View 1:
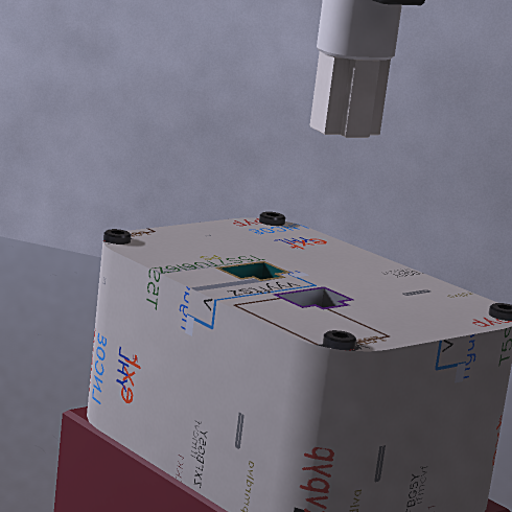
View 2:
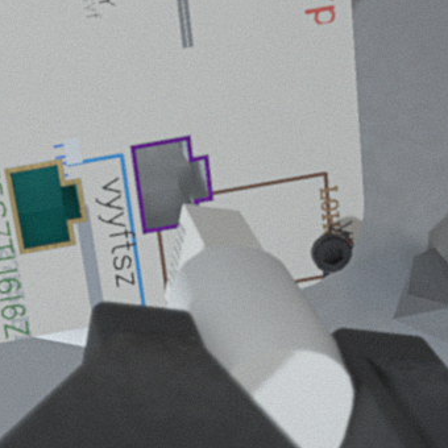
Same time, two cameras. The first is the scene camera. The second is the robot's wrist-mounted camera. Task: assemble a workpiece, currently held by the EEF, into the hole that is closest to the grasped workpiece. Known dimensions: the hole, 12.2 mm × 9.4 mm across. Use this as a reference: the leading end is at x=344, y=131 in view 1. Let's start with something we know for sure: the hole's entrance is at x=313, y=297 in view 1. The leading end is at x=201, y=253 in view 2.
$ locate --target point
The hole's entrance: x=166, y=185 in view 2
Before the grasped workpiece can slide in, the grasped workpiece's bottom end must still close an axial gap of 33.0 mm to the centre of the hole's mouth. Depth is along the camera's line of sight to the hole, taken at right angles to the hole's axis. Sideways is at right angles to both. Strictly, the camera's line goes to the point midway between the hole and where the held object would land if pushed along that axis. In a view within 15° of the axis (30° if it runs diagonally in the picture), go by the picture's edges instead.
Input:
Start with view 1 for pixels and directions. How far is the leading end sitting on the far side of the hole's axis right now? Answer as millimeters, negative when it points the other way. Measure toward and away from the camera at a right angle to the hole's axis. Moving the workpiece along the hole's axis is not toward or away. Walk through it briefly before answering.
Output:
View 1: leading end at x=344, y=131, hole at x=313, y=297
View 2: leading end at x=201, y=253, hole at x=166, y=185
Let g be the gap along the axis, d the offset away from view 1's camera, and s the offset to the right in view 1
s ≈ 1.6 mm
In view 1 it looks 32.3 mm out along the axis: 0.96 g + 0.3 d = 32.3
In view 2 it looks 8.8 mm out along the axis: 0.36 g - 0.83 d - 0.44 s = 8.8
Solving: g = 32.8 mm, d = 2.8 mm
So: 2.8
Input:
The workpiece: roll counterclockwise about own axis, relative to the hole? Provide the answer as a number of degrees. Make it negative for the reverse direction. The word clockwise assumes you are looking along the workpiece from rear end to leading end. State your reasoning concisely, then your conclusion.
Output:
Across its leading end, its midline runs from x=316, y=131 to x=372, y=131
Matched to the hole, that would run from x=322, y=133 to x=366, y=129
So it's rolled about 18° clockwise
So: -18
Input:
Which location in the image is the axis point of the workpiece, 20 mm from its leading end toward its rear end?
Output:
x=358, y=27
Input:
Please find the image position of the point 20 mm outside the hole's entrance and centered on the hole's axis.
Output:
x=326, y=199
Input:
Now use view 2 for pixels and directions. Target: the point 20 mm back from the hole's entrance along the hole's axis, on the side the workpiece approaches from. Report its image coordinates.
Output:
x=190, y=235
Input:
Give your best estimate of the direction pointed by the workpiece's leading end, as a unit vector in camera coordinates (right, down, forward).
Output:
[-0.06, -0.37, 0.93]
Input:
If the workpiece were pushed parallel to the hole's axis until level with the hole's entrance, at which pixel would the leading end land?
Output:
x=158, y=166
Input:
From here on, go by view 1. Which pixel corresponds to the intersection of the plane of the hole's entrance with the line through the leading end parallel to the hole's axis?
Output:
x=322, y=294
